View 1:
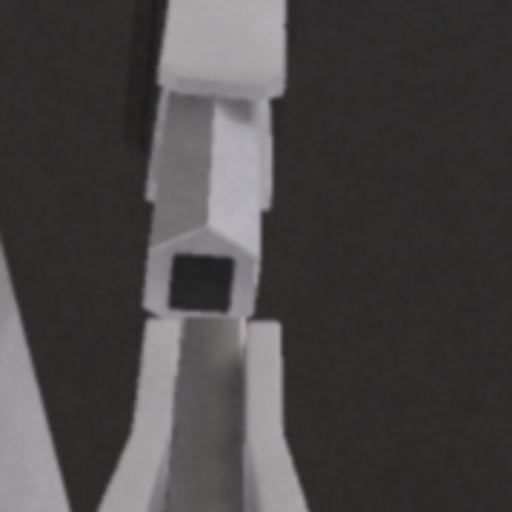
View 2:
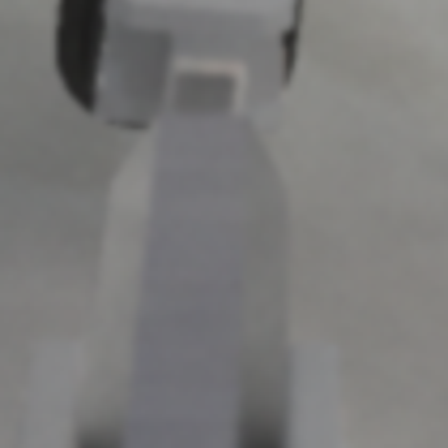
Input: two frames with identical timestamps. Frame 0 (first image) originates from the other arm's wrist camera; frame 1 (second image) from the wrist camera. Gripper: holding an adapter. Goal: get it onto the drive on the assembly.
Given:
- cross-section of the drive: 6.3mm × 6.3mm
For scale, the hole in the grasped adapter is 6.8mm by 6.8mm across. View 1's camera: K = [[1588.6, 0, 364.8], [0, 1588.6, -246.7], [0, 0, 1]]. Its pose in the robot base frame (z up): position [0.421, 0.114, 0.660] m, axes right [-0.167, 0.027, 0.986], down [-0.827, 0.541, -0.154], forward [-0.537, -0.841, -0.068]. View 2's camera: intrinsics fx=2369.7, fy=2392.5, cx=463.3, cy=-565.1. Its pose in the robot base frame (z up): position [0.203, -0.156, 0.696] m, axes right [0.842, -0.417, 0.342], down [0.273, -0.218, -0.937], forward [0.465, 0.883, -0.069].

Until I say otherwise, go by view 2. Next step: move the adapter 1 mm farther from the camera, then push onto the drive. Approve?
No. That move goes the wrong way. Roll the adapter 3.2° clockwise, as seen from its tail end. Move the adapter 1 mm closer to the camera. Then push it straight on.
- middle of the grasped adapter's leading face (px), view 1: [201, 283]
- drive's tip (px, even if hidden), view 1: [212, 340]
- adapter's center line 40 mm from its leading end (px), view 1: [211, 118]
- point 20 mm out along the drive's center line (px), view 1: [217, 237]
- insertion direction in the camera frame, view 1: [0.06, 0.22, -0.97]
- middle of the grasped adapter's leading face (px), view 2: [199, 181]
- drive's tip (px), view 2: [204, 100]
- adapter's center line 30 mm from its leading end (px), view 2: [183, 419]
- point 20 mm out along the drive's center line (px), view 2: [196, 231]
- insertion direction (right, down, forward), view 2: [-0.08, -0.20, 0.98]
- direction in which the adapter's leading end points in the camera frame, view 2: [-0.07, -0.21, 0.98]
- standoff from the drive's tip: 10 mm
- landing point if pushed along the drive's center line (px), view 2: [203, 117]
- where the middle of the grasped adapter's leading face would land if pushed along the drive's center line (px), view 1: [197, 339]

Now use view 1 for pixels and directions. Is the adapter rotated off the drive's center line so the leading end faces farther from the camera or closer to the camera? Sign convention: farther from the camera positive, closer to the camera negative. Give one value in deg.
-0.4
